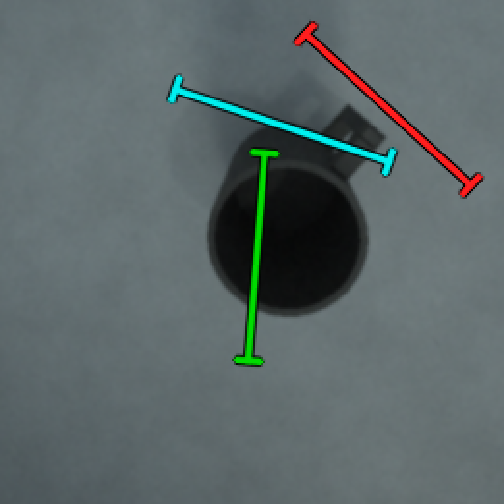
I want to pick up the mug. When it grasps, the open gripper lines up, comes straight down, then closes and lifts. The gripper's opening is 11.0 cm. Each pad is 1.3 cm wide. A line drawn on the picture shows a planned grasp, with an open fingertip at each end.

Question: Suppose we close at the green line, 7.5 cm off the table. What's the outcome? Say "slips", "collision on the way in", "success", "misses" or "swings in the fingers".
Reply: collision on the way in
